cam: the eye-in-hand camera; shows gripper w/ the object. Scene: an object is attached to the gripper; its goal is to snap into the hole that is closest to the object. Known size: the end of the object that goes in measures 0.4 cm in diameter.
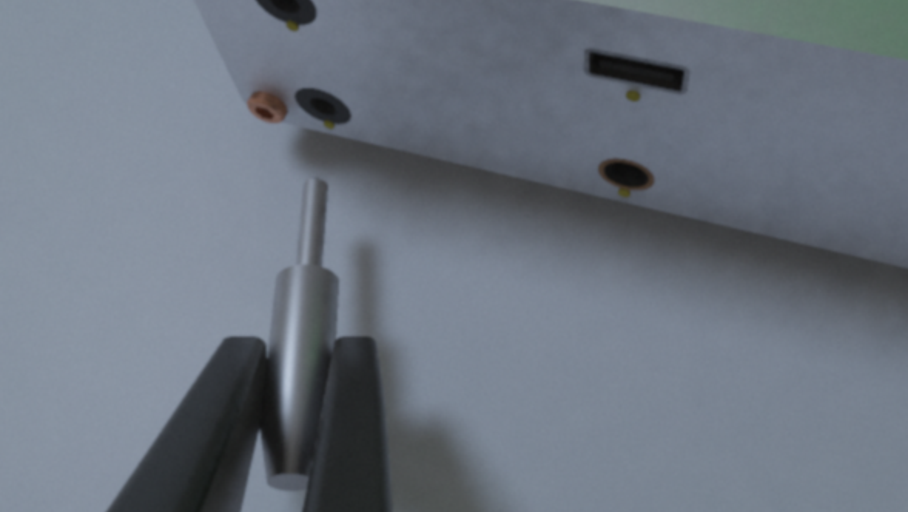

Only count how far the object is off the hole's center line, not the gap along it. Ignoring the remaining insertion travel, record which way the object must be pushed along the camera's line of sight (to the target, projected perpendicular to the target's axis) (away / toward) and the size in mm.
Toward, 1.4 mm

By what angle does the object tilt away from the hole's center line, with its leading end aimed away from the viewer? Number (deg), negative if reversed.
15

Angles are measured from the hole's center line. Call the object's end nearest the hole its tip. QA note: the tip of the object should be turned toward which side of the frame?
Right

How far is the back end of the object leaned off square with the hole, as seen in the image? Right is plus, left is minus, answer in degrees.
16°

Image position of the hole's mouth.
[323, 106]

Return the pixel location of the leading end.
[315, 183]

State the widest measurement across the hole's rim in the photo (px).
29

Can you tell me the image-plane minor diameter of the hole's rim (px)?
14

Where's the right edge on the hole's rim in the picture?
[336, 112]

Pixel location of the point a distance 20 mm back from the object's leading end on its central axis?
[306, 293]

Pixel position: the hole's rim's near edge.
[325, 100]

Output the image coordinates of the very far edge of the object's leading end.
[314, 188]

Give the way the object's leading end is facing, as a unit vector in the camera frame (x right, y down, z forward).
[-0.03, -0.76, 0.65]

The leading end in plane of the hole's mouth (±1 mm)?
No

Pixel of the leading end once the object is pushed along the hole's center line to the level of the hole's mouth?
[344, 120]

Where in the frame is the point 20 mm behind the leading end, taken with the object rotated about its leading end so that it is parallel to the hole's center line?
[263, 295]
